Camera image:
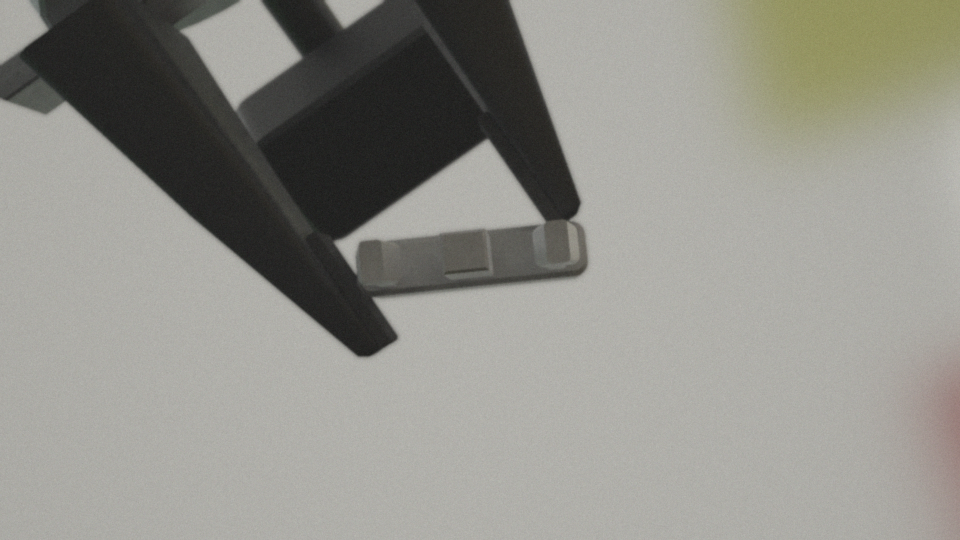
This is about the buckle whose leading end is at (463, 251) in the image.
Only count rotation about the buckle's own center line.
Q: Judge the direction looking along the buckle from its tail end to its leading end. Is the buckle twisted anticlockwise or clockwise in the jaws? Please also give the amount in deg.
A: Anticlockwise, 29°
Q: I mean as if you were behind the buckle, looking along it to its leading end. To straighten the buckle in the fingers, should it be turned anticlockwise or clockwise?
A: Clockwise
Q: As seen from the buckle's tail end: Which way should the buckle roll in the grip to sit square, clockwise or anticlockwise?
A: Clockwise
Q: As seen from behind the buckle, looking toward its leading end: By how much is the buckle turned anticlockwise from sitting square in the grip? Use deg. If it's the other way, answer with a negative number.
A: 29
